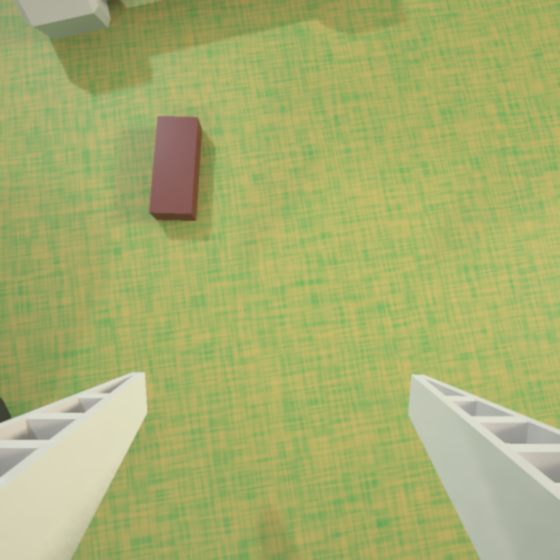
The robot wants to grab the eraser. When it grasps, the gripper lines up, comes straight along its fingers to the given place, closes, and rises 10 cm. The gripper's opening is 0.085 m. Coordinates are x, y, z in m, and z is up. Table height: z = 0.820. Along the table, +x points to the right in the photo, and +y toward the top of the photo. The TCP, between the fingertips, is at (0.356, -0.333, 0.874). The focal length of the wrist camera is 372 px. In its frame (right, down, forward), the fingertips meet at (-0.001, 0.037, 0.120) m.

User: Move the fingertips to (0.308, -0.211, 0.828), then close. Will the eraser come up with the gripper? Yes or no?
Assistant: Yes

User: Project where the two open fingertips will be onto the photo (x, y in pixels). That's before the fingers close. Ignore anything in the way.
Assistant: (96, 126) and (267, 127)

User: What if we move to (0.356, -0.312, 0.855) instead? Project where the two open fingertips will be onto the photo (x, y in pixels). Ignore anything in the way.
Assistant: (167, 329) and (389, 331)

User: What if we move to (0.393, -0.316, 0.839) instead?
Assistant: (266, 340) and (466, 342)

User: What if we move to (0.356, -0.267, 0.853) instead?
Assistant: (174, 218) and (381, 220)

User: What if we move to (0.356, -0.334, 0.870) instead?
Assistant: (149, 392) and (405, 394)

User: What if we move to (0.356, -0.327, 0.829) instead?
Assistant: (182, 365) and (373, 366)

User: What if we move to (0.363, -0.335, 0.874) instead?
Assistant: (169, 398) and (433, 400)

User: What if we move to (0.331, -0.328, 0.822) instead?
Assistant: (131, 366) and (315, 367)
